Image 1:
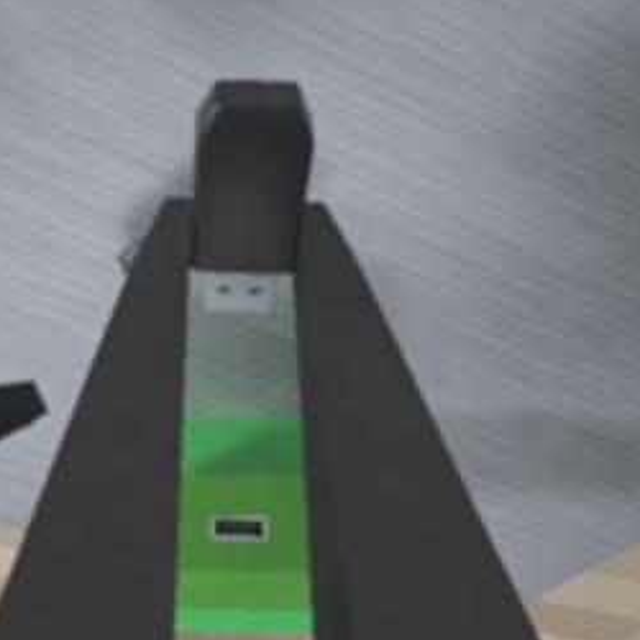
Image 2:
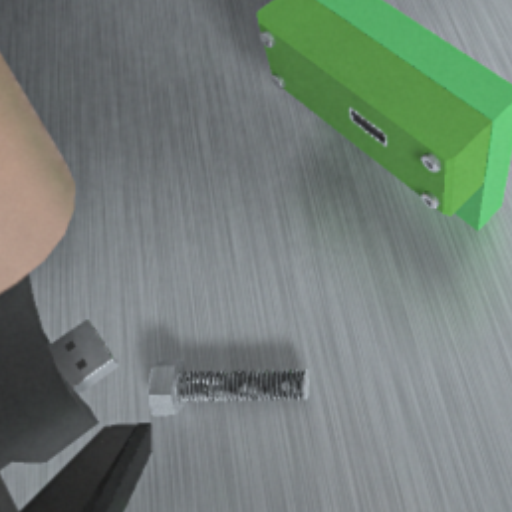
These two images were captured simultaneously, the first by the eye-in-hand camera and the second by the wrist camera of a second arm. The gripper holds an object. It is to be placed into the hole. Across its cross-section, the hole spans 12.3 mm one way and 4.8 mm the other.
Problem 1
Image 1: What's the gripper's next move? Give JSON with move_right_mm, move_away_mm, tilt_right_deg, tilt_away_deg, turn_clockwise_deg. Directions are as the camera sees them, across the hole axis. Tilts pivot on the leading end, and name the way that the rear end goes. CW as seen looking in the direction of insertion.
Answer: {"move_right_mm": -1.9, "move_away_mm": 2.3, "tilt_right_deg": -5, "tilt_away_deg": 4, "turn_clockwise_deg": 0}
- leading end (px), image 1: [236, 302]
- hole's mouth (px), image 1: [239, 527]
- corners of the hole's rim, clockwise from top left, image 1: [214, 518], [263, 519], [264, 537], [214, 536]
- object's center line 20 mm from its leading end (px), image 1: [244, 220]
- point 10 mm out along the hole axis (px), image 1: [237, 506]
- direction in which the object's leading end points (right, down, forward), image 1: [0.01, 0.70, 0.72]
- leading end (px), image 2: [103, 342]
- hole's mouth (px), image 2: [368, 126]
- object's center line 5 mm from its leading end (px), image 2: [82, 356]
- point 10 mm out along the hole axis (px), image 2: [341, 150]
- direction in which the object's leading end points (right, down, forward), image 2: [0.75, -0.51, 0.41]
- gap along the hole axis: 81.0 mm
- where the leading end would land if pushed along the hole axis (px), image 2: [362, 117]
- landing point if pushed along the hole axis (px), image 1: [247, 536]
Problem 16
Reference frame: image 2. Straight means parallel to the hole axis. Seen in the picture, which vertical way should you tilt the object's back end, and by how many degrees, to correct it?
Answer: Down, 7°
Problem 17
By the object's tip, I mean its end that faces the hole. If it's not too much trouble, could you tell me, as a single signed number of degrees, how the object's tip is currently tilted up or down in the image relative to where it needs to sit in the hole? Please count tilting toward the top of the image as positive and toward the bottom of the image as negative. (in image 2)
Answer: -7°
